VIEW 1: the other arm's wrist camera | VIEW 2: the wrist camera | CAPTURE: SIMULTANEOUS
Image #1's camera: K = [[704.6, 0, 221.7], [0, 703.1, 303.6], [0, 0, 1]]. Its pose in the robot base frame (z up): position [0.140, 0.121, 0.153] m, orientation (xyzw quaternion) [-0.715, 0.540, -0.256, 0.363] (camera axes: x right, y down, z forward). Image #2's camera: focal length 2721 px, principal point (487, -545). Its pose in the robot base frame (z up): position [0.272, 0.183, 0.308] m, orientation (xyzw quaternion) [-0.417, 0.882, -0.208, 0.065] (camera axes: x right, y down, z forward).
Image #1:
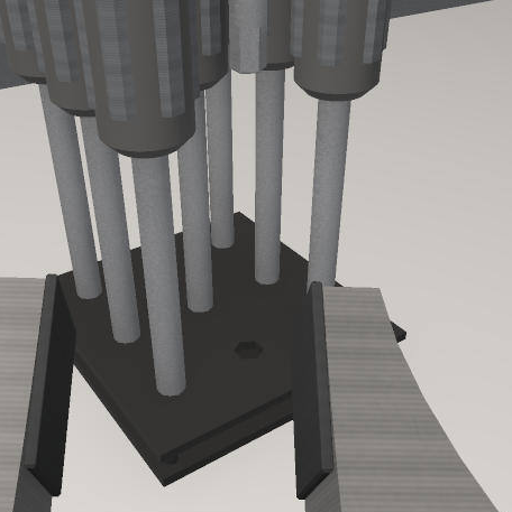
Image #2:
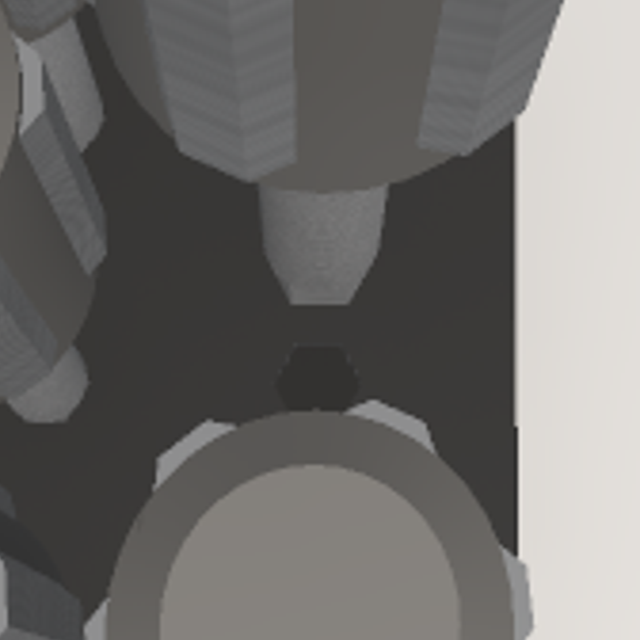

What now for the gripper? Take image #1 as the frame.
It's lined up and straight, so guide it straight in.
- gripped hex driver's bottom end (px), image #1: (248, 69)
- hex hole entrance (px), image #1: (248, 350)
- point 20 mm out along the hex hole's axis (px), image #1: (248, 297)
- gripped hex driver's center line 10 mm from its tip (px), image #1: (248, 23)
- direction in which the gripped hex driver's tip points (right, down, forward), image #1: [0.02, 0.80, 0.60]
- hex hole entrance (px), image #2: (317, 382)
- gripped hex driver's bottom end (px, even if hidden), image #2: (320, 254)
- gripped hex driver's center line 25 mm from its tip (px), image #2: (322, 195)
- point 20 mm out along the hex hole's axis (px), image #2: (318, 359)
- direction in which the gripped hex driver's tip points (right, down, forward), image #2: [-0.06, 0.42, 0.90]
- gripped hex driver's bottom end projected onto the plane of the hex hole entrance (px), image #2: (317, 382)
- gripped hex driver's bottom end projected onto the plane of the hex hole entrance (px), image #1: (248, 350)
